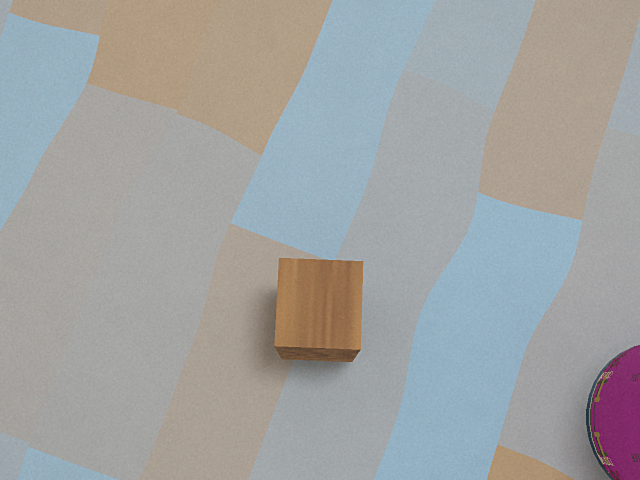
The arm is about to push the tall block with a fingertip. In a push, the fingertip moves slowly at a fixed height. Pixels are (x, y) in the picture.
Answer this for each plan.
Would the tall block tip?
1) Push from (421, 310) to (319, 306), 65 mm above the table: Yes
